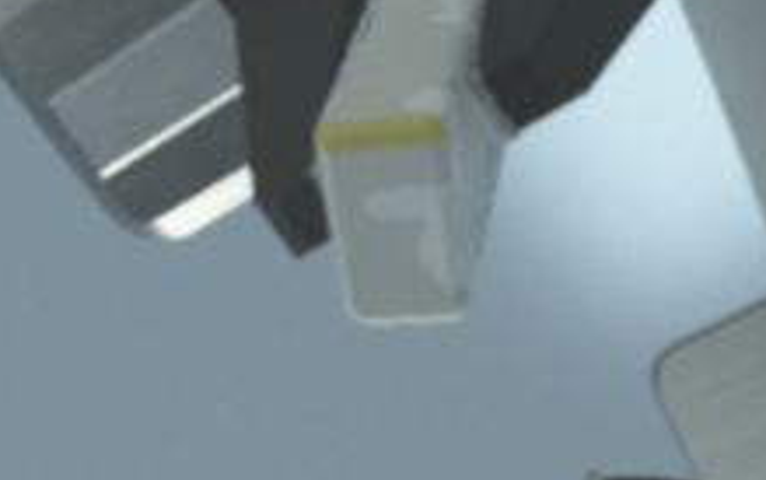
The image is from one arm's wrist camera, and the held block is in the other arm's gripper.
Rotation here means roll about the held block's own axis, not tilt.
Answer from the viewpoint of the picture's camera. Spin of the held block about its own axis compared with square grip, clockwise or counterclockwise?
Clockwise

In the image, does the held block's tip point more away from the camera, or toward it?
Toward

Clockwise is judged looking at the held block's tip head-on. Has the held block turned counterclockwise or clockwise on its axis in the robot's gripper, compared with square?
Clockwise

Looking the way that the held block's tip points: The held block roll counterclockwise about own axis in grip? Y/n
Yes

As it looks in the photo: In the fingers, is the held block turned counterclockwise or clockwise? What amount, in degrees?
27.0° clockwise
